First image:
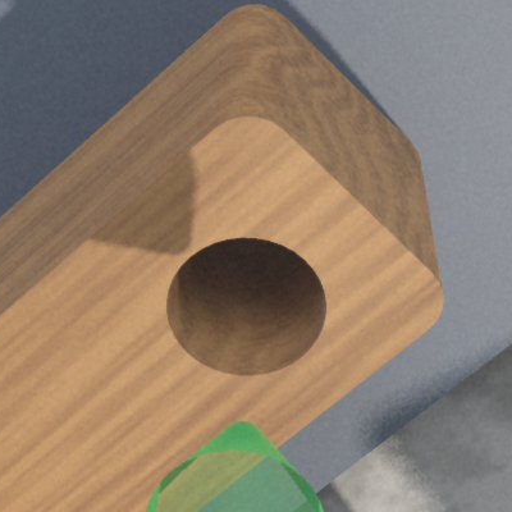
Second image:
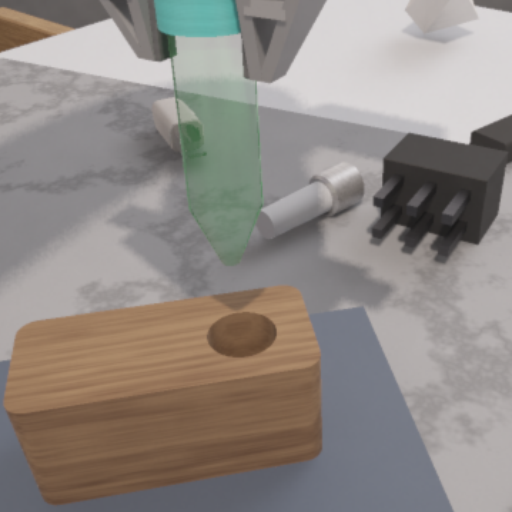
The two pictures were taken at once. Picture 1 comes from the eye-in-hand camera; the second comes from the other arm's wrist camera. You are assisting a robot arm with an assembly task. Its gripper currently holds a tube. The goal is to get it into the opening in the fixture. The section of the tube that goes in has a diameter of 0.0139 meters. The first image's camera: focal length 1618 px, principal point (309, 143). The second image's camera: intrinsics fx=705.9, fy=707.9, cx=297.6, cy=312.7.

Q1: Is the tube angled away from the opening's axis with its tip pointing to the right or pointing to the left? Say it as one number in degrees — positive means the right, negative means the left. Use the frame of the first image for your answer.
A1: 1
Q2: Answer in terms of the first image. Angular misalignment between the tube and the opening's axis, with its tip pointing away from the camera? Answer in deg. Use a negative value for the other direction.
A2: 3
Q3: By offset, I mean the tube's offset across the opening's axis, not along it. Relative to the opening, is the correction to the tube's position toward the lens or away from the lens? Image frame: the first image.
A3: Toward the lens
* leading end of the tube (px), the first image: (242, 439)
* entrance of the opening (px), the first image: (246, 308)
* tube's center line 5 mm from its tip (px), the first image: (239, 472)
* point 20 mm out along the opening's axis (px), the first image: (240, 432)
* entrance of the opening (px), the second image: (242, 333)
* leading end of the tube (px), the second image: (231, 261)
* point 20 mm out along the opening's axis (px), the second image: (233, 256)
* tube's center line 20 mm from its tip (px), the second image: (222, 166)
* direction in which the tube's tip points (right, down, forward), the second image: [0.02, 0.81, 0.58]
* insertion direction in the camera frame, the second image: [0.03, 0.78, 0.62]
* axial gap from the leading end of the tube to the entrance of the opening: 19 mm
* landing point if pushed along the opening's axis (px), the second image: (239, 336)
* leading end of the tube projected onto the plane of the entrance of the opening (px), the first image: (247, 317)
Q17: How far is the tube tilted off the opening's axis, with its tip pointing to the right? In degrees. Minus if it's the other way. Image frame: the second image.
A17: -1
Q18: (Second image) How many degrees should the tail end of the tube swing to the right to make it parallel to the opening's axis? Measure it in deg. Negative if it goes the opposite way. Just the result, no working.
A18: -1
